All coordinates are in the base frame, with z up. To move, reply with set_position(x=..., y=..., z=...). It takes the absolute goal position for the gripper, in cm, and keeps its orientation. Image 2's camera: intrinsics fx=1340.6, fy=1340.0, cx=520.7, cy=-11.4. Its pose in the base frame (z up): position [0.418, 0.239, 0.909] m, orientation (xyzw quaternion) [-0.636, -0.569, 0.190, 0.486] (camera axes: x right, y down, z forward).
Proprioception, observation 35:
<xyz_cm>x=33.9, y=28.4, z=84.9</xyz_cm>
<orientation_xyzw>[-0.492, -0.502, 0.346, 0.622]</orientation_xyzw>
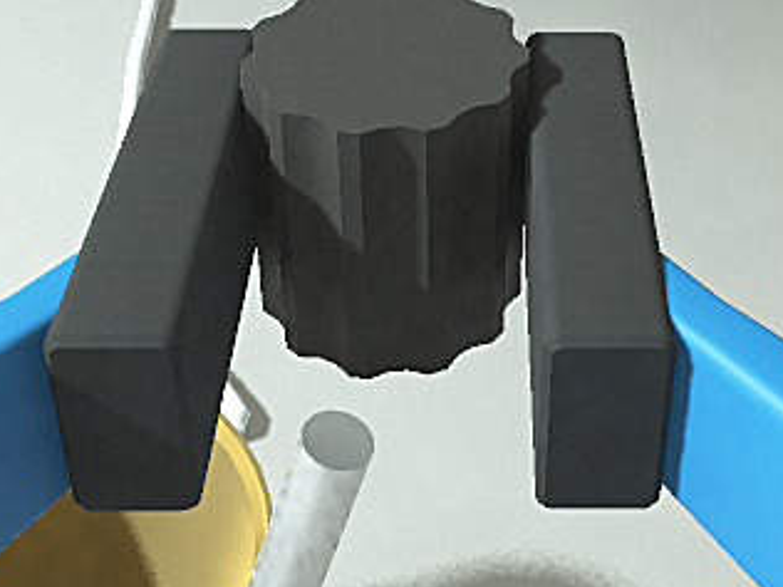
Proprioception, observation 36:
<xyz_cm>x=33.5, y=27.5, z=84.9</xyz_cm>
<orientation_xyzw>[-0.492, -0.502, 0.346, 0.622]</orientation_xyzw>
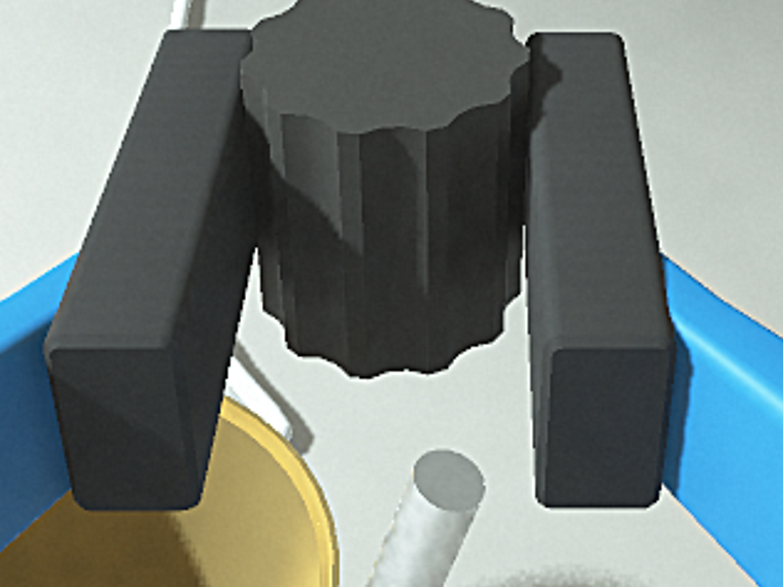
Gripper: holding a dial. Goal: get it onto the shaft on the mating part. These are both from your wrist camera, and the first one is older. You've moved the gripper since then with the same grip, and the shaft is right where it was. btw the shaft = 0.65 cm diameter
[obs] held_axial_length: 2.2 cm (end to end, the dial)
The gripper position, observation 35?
x=33.9, y=28.4, z=84.9
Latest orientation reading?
[-0.492, -0.502, 0.346, 0.622]
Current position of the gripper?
x=33.5, y=27.5, z=84.9
